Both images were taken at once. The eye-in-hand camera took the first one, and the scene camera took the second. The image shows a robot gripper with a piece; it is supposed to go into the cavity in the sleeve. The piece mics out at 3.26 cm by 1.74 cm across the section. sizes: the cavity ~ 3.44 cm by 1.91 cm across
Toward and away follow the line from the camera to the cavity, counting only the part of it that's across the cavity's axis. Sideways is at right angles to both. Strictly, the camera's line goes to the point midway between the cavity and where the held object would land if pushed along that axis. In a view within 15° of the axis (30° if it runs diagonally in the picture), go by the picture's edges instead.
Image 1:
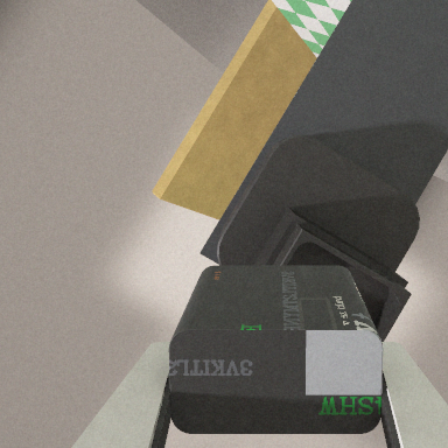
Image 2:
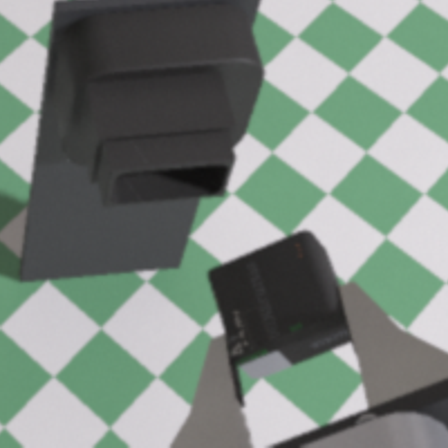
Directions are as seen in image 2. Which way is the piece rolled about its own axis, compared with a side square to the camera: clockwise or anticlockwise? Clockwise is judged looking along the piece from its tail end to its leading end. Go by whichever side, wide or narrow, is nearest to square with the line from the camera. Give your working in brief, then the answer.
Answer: Across its leading end, its midline runs from (215, 284) to (319, 240)
Square to the camera, that would run from (211, 278) to (322, 246)
So it's rolled about 13° anticlockwise
Answer: Anticlockwise

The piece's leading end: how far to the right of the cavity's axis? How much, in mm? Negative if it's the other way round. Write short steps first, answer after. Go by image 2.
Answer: Leading end at (266, 262), cavity at (168, 184)
Gap along the axis ≈ 29.6 mm
Pushed straight in, it lands at (241, 172)
Its miss has a component of 72.9 px to the right
Scale that way ≈ 3.4 px/mm
Offset = 72.9 / 3.4 = 21.4 mm
Answer: 21.4

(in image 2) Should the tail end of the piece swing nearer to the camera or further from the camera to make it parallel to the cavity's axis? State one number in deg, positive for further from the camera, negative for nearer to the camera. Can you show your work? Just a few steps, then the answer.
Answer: Leading end at (266, 262)
20 mm back along its center line: (287, 323)
If it were straight, that would be at (285, 328)
The difference has a component of 3.5 px nearer to the camera
At about 1.42 px/mm, that's 3.5 / 1.42 = 2.5 mm
Its tail end leans asin(2.5 / 20) = 7° that way, so its leading end points further from the camera
Answer: 7

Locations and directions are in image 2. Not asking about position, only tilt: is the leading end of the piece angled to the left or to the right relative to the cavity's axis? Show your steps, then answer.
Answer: Leading end at (266, 262)
20 mm back along its center line: (287, 323)
If it were straight, that would be at (285, 328)
The difference has a component of 3.5 px to the right
At about 3.69 px/mm, that's 3.5 / 3.69 = 0.9 mm
Its tail end leans asin(0.9 / 20) = 3° that way, so its leading end points to the left
Answer: Left

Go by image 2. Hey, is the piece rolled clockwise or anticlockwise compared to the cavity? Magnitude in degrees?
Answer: Anticlockwise, 31 degrees

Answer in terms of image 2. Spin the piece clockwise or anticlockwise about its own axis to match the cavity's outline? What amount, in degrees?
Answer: Clockwise, 31 degrees
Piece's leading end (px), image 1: (275, 304)
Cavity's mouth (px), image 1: (337, 295)
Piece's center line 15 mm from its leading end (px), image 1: (275, 340)
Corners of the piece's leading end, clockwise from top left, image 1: (199, 265), (352, 265), (351, 342), (200, 342)
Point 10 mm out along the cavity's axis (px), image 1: (346, 307)
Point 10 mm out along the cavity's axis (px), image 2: (176, 214)
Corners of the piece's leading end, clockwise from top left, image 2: (202, 271), (308, 226), (330, 254), (227, 297)
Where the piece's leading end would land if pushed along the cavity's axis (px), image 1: (267, 268)
